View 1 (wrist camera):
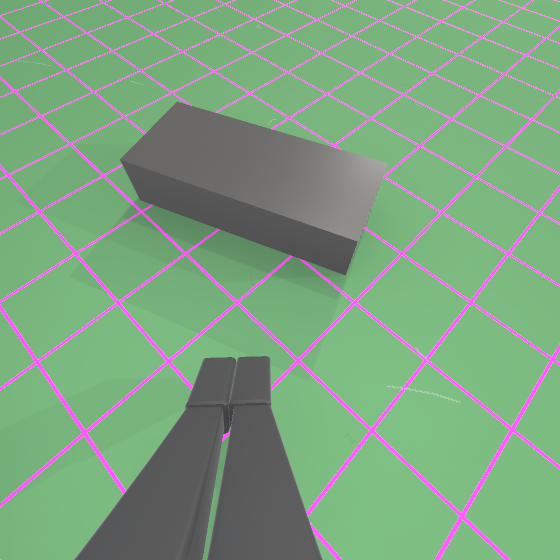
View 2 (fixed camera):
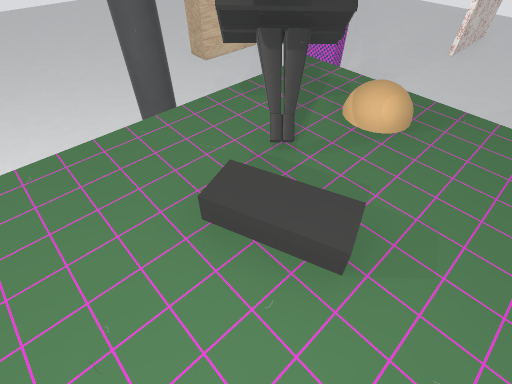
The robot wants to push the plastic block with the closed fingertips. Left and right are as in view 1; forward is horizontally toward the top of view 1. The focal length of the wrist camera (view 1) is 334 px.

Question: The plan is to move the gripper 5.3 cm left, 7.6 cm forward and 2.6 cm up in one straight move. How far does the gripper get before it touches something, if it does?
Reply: All the way
